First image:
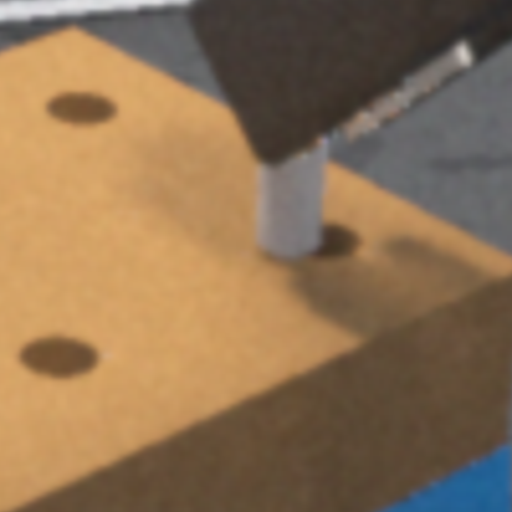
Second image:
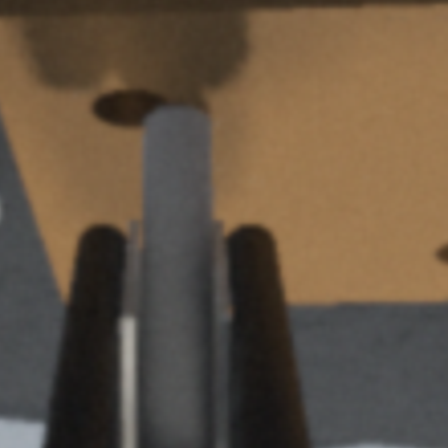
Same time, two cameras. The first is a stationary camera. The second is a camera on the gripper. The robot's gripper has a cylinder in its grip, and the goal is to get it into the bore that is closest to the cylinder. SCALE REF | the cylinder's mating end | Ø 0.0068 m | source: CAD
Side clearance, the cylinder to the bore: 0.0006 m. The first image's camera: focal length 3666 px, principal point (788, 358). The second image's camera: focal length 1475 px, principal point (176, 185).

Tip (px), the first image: (286, 248)

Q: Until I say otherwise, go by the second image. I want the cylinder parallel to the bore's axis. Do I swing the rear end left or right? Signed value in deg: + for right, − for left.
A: 0
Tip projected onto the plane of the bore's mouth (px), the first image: (286, 249)
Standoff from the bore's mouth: 0.0 cm
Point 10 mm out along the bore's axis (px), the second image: (129, 200)
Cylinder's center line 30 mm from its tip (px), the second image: (176, 408)
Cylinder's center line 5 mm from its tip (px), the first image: (289, 206)

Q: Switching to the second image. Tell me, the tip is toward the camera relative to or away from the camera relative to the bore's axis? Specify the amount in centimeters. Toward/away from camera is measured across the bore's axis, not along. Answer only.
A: Away, 0.1 cm
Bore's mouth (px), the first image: (325, 240)
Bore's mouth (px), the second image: (130, 108)

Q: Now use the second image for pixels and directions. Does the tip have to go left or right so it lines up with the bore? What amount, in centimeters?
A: Left, 0.5 cm

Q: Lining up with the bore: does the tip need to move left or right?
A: Left
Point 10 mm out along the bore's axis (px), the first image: (331, 156)

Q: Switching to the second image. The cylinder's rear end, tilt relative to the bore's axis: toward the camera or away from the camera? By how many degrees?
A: 0 degrees

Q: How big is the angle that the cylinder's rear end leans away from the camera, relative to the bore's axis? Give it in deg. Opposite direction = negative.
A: 0
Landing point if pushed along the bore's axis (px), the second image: (178, 113)
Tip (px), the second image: (178, 114)
